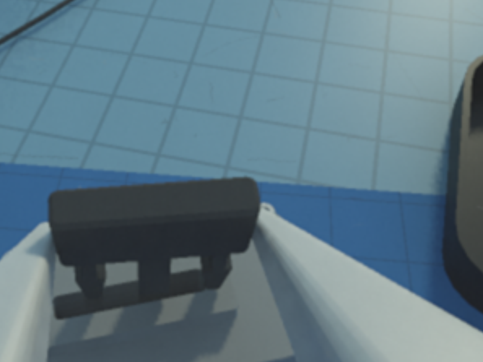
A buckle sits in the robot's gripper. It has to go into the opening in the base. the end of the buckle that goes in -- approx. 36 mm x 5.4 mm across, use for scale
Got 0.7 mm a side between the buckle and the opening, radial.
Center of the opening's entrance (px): (129, 293)
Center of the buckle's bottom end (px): (153, 283)
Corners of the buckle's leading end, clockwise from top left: (85, 278), (218, 268), (220, 289), (86, 299)
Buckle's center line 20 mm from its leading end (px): (153, 253)
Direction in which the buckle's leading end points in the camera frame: [-0.01, 0.51, 0.86]
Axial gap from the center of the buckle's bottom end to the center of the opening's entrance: 2 mm
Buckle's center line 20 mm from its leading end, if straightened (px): (149, 236)
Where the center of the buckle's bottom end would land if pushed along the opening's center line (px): (153, 287)
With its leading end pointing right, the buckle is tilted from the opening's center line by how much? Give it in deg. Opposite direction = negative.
-1
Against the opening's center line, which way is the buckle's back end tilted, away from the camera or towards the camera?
Towards
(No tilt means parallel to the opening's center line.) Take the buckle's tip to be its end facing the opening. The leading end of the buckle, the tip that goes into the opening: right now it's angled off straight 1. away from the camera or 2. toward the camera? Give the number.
1
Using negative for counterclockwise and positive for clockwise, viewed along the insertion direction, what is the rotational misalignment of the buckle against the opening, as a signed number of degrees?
+7°
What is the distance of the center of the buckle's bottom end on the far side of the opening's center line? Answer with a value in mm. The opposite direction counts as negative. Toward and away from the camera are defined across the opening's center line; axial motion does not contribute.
1
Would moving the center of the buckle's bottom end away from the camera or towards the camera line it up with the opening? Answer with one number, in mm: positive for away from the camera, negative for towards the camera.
-1
